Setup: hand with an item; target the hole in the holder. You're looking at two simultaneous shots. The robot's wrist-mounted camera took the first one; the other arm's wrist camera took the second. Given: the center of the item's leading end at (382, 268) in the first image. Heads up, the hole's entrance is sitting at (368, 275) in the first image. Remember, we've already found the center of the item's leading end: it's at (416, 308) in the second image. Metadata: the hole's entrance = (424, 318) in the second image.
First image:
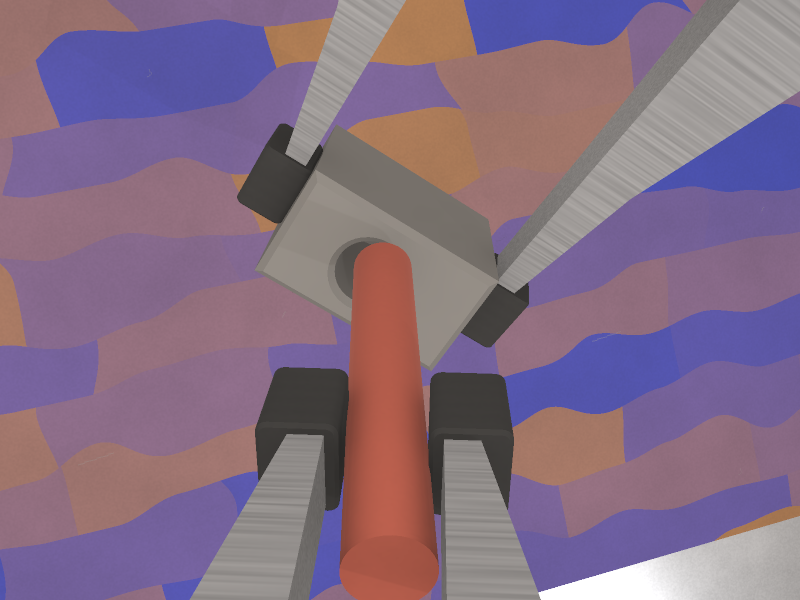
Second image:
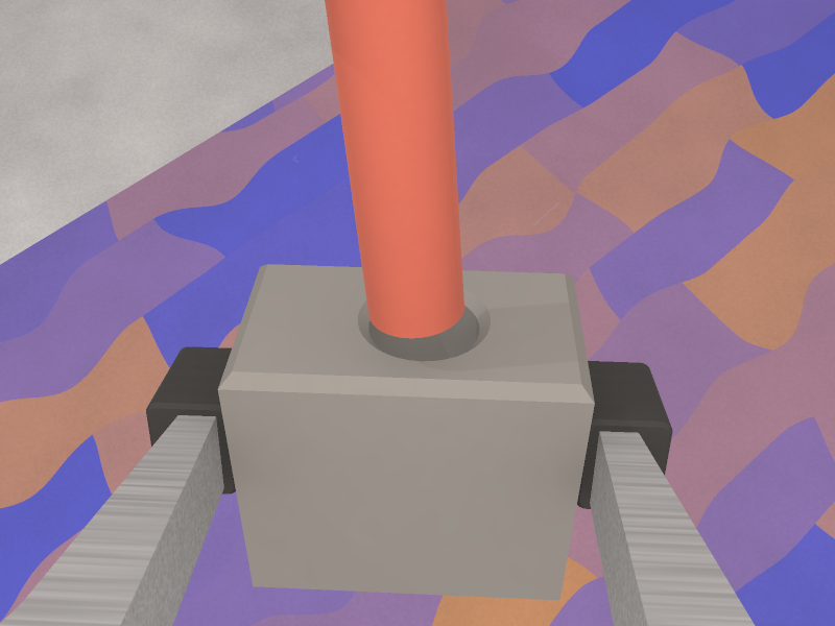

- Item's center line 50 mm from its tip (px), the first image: (386, 439)
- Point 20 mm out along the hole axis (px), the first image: (359, 322)
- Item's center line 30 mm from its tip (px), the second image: (389, 39)
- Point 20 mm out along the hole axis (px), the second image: (426, 165)
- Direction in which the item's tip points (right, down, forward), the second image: [0.08, 0.81, 0.59]
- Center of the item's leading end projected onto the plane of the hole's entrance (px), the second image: (416, 342)
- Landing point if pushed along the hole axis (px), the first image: (384, 258)
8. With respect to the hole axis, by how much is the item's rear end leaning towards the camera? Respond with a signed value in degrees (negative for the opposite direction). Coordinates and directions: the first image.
-3
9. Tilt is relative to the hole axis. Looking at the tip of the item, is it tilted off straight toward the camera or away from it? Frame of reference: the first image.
Toward
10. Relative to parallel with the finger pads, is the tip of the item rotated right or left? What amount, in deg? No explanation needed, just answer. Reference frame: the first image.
Left, 4 degrees
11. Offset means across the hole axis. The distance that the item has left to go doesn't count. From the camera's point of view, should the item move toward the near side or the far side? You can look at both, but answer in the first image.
Toward the far side.
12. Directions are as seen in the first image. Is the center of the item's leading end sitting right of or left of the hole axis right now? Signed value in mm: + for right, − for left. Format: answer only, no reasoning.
2
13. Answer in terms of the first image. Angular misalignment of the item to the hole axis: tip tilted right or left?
Left
